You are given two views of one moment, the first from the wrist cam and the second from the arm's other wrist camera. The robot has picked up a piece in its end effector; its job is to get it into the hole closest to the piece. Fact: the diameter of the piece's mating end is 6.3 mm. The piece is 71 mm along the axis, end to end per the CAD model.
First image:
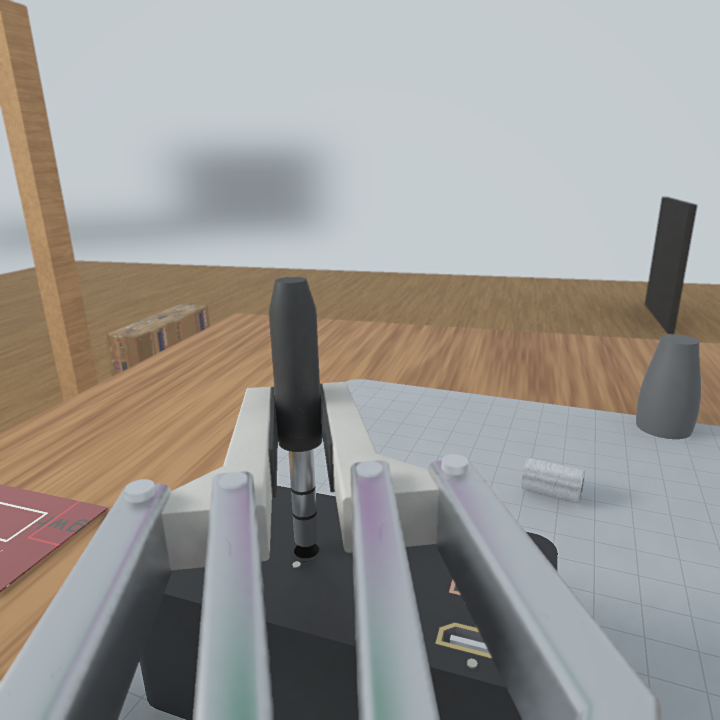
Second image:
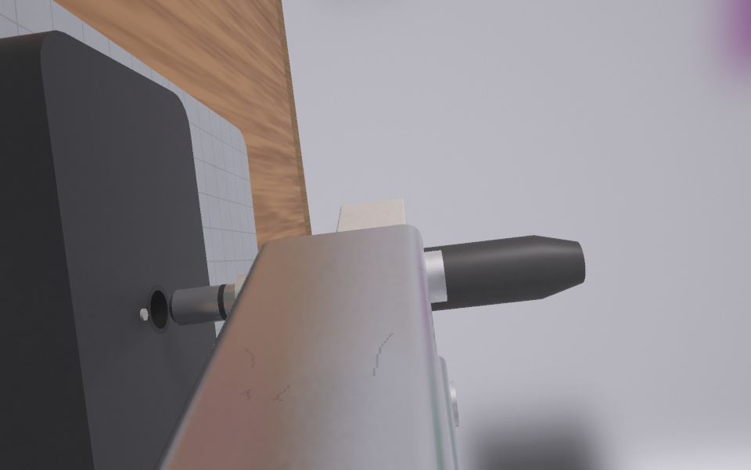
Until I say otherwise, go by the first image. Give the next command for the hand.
It's lined up and straight, so slide it straight in.
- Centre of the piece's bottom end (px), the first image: [306, 541]
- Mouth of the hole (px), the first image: [306, 550]
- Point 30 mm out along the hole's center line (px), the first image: [300, 451]
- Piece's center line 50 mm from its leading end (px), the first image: [295, 365]
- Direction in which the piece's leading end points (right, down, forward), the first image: [0.02, 0.94, 0.33]
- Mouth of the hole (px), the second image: [159, 309]
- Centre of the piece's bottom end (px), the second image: [174, 308]
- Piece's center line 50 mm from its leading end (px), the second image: [457, 276]
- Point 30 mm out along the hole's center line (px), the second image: [326, 290]
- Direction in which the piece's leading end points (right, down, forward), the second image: [-0.99, 0.12, 0.06]
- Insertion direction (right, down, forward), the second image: [-0.99, 0.12, 0.06]
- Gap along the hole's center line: 2.7 mm
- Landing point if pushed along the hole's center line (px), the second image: [159, 309]
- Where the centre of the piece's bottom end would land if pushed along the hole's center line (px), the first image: [307, 550]
